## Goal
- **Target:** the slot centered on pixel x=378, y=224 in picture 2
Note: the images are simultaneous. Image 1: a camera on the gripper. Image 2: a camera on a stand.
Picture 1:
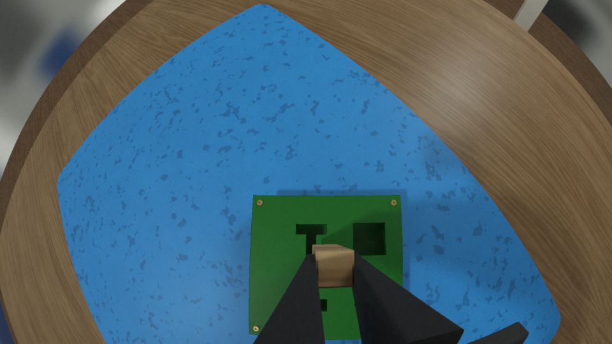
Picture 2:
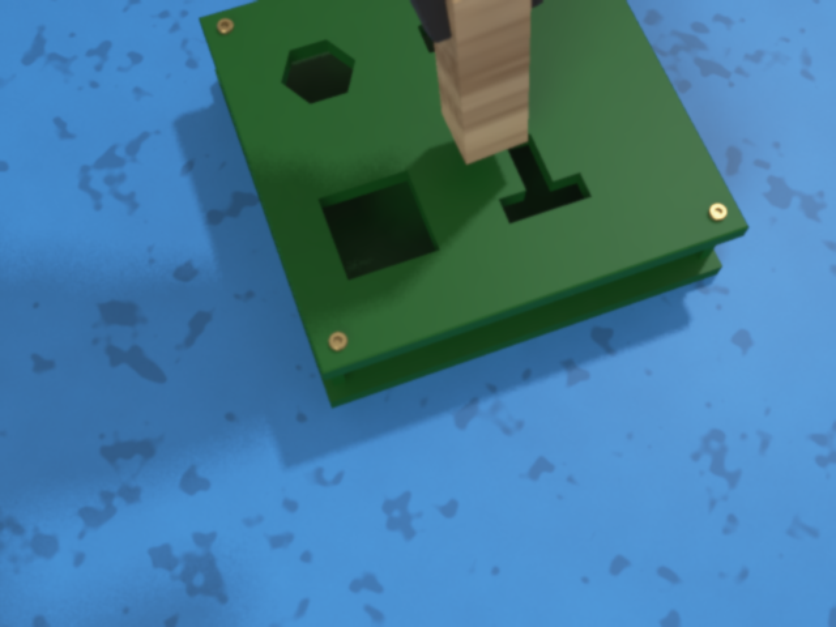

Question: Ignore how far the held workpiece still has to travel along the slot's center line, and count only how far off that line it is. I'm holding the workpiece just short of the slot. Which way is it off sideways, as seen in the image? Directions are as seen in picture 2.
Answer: Right.
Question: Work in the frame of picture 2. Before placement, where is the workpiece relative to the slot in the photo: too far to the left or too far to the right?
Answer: It's too far to the right.
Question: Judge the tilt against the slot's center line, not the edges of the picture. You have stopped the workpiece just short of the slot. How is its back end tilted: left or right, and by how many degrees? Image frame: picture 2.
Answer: Left, 5.1°
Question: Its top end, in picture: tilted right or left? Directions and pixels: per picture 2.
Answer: left
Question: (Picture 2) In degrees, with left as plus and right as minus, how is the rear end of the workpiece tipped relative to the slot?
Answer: +5.1°
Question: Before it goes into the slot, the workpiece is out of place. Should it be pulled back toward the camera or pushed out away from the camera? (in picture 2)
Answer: Pulled back
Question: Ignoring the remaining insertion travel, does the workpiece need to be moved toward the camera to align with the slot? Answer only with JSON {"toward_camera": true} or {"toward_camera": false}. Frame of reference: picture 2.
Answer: {"toward_camera": true}
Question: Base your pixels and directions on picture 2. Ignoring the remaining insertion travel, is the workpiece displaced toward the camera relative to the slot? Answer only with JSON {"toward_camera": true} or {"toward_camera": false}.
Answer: {"toward_camera": false}
